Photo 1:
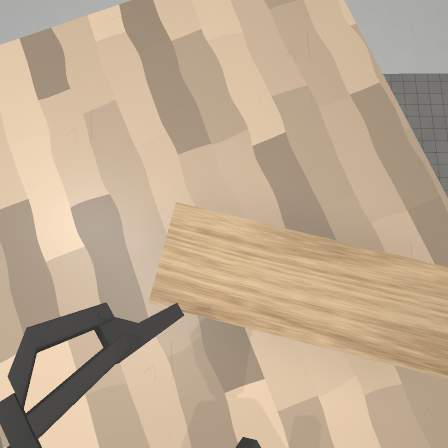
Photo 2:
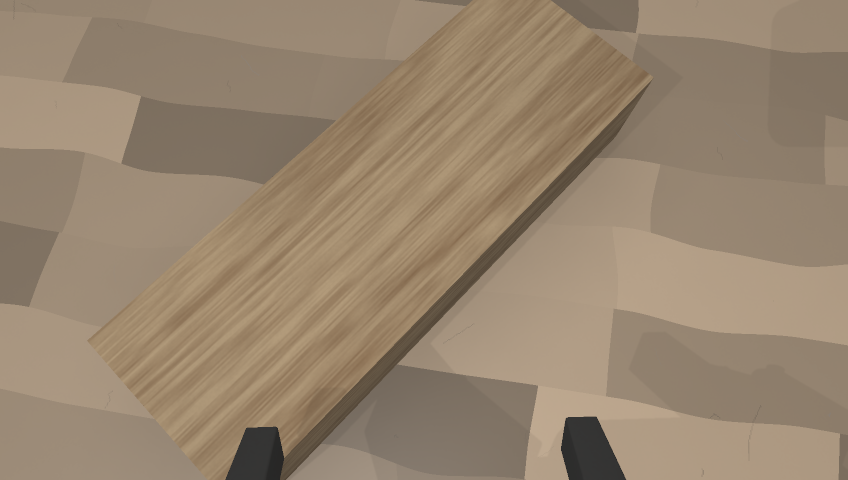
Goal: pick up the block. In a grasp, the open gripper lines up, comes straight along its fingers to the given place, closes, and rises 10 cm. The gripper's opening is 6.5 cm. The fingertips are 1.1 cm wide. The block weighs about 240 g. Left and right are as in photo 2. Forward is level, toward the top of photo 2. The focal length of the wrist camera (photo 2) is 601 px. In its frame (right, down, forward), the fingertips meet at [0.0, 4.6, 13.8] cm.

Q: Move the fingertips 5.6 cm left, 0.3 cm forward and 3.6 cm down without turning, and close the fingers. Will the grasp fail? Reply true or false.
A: true

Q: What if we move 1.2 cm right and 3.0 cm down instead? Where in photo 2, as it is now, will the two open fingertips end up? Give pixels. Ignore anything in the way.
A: [348, 442] and [581, 434]
